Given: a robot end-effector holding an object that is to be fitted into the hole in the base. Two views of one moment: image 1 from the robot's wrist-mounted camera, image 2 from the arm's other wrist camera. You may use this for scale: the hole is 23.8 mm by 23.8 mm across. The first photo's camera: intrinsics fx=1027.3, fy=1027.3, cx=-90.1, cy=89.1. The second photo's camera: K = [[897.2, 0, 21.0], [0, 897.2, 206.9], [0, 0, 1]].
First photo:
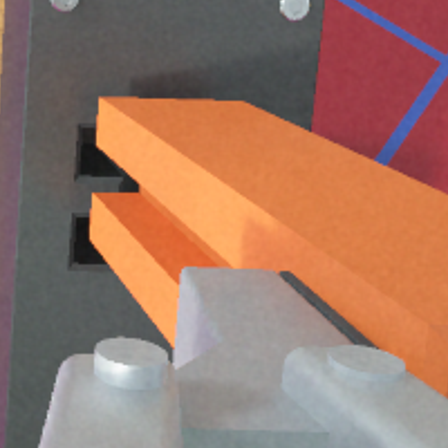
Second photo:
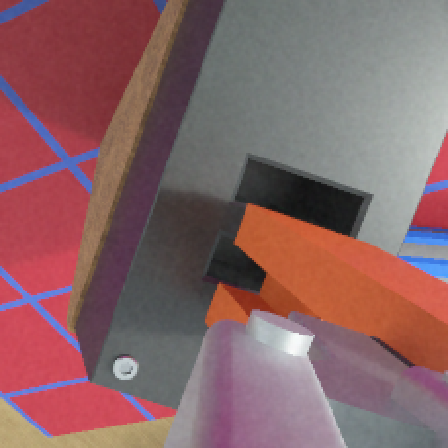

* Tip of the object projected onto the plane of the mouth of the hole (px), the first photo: (152, 158)
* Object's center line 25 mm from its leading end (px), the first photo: (219, 211)
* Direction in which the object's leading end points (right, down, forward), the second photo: [0.03, -0.14, 0.99]
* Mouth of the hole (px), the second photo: (286, 237)
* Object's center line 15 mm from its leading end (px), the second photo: (307, 300)
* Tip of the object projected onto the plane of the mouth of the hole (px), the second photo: (273, 272)
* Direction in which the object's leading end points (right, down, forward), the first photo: [-0.07, -0.16, 0.98]
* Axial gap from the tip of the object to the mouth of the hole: 7.0 mm
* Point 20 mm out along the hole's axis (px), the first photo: (181, 236)
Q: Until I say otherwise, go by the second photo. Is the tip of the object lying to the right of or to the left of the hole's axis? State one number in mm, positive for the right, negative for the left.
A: -2.3
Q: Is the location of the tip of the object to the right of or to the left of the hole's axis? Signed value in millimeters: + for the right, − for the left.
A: -2.3
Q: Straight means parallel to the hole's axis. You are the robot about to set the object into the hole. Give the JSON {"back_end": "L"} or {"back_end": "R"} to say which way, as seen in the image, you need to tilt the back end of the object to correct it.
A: {"back_end": "R"}
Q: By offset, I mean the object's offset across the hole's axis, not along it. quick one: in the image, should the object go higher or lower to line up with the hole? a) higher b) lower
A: a
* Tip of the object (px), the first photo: (163, 168)
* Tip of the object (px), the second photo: (284, 280)
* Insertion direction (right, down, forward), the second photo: [-0.02, -0.15, 0.99]
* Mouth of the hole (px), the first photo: (148, 200)
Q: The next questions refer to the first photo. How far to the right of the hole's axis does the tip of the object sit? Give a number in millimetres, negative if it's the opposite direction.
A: 0.3
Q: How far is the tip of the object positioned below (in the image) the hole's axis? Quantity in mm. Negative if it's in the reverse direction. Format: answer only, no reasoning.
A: -7.3
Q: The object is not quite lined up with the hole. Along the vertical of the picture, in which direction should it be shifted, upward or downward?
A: Downward
